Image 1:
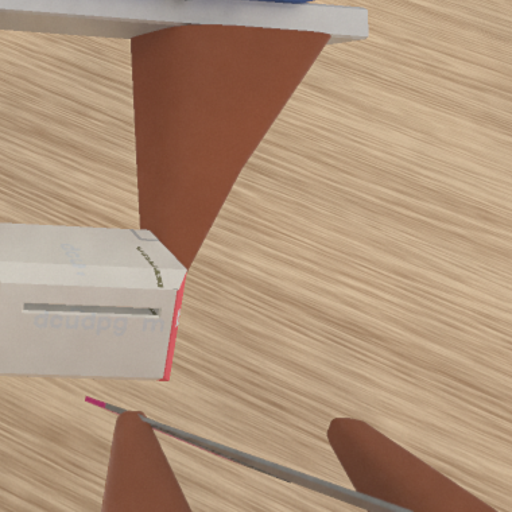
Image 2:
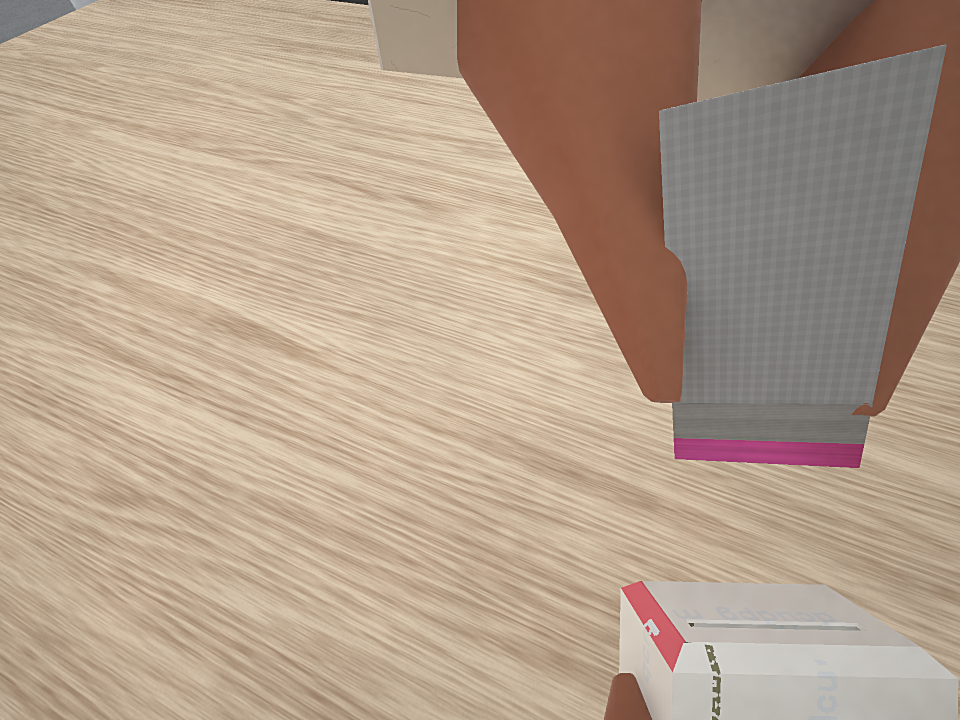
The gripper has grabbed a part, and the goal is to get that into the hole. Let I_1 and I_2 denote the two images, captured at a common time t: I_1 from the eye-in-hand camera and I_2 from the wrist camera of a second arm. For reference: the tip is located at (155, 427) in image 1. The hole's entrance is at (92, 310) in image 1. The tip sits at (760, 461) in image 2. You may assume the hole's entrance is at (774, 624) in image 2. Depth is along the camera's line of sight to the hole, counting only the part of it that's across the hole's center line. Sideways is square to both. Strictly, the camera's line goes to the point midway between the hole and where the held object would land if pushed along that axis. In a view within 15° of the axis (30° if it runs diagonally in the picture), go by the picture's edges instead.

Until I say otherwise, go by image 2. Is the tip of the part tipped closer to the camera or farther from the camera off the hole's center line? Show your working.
If it were straight, the part would be seen about 80° from end-on
It's seen about 48° from end-on
Its rear end leans 80 - 48 = 32° closer to the camera, so its tip points farther from the camera
=> Farther

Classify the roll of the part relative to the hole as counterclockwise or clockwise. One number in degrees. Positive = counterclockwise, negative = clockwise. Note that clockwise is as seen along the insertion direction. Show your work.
Across its tip, its midline runs from (676, 457) to (855, 466)
Matched to the hole, that would run from (683, 478) to (838, 445)
So it's rolled about 22° clockwise
=> -22

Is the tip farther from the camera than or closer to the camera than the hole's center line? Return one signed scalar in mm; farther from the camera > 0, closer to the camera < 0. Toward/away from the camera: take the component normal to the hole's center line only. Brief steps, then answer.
Image 2: tip at (760, 461), hole at (774, 624)
Image 1: tip at (155, 427), hole at (92, 310)
Let g be the gap along the axis, d the offset away from image 2's camera, and s the offset to the right in image 2
s ≈ -2.0 mm
In image 2 it looks 19.6 mm out along the axis: 0.9 g + 0.43 d + 0.01 s = 19.6
In image 1 it looks -0.8 mm across the axis (right is positive): -0.93 d - 0.38 s = -0.8
Solving: g = 21.0 mm, d = 1.7 mm
=> 1.7

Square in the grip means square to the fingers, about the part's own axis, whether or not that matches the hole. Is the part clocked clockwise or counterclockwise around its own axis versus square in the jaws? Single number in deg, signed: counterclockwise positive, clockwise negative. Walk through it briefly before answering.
Across its tip, its midline runs from (676, 457) to (855, 466)
Square in the fingers, that would run from (681, 475) to (842, 448)
So it's rolled about 19° clockwise
=> -19

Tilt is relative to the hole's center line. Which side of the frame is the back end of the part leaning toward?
Right

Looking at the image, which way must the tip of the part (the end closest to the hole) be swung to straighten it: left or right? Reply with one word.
right
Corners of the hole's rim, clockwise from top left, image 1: (24, 304), (159, 309), (158, 316), (23, 311)
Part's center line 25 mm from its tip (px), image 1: (347, 496)
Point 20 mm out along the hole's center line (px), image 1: (149, 404)
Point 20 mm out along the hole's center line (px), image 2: (777, 472)
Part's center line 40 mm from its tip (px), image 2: (782, 150)
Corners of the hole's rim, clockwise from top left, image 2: (688, 620), (855, 624), (863, 629), (692, 625)
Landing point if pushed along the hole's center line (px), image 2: (757, 614)
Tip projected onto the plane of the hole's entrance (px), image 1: (94, 324)
